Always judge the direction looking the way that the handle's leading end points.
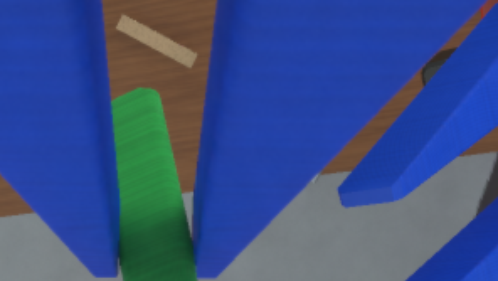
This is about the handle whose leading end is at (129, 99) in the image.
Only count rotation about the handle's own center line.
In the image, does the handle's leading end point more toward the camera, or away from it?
Away
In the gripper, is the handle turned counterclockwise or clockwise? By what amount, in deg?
24 degrees counterclockwise
